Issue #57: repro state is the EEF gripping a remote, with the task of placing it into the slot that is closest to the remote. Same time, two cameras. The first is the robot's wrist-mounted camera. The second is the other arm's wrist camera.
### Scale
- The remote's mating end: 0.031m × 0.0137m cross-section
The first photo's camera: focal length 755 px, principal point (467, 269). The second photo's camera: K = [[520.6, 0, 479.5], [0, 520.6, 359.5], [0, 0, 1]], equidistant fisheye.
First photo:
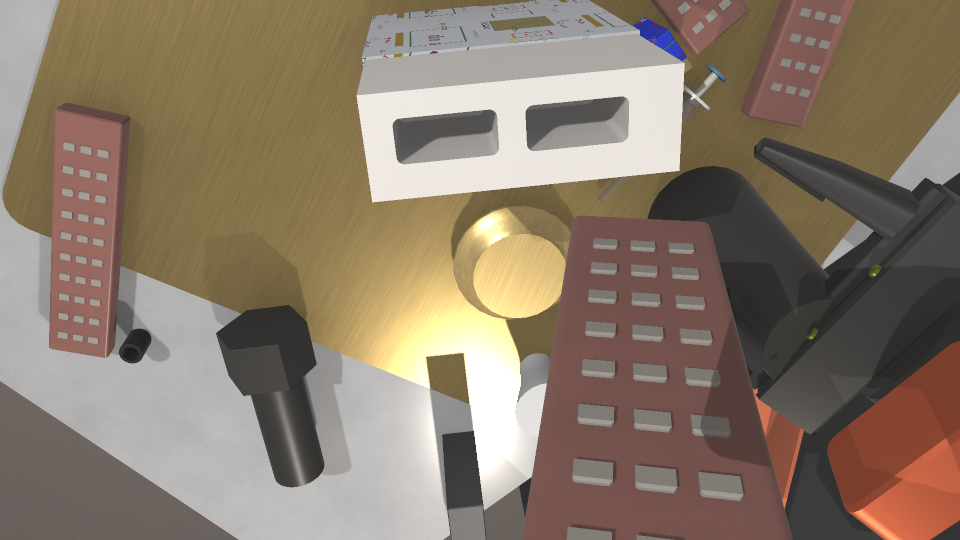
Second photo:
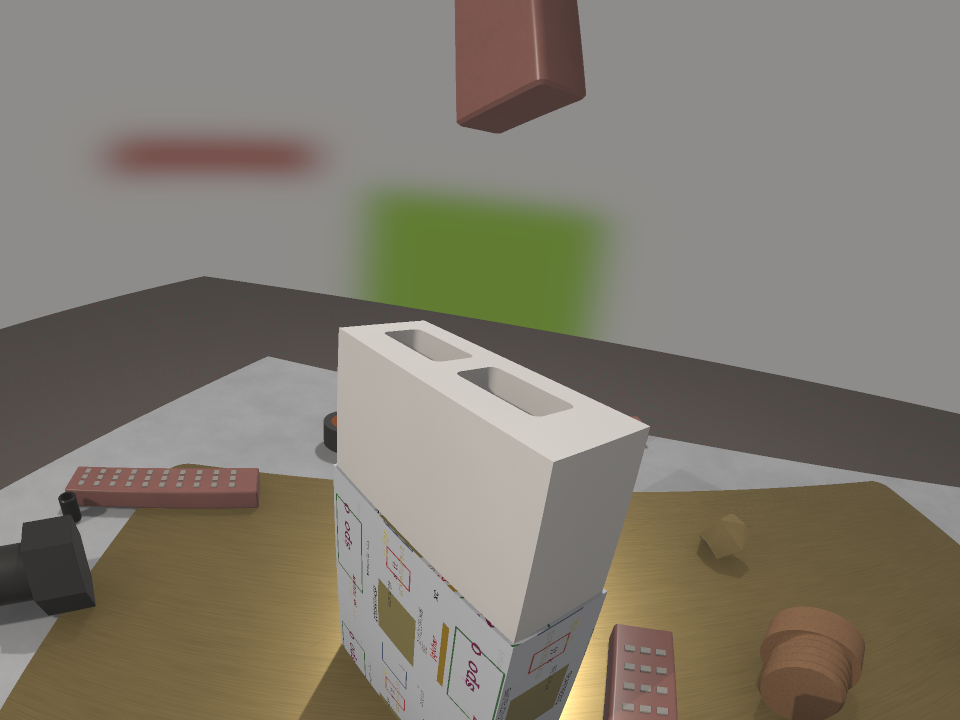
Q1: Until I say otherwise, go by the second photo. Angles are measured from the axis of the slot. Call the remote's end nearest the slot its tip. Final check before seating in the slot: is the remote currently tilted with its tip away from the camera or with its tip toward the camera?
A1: It is tilted with its tip 12° toward the camera.
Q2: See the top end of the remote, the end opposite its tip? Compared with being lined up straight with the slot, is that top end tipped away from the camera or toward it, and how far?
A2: Away from the camera, 12 degrees.
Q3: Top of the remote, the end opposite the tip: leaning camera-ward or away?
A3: Away
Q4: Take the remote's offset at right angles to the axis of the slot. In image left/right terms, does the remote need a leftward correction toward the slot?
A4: No
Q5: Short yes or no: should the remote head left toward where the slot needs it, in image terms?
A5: No
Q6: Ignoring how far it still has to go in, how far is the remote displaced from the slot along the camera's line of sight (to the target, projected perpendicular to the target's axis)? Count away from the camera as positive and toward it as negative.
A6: -7.3 mm
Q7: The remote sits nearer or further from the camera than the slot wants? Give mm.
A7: Nearer, 7.3 mm.
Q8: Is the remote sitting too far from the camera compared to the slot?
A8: No
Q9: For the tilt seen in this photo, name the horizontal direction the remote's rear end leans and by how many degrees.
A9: Left, 9°
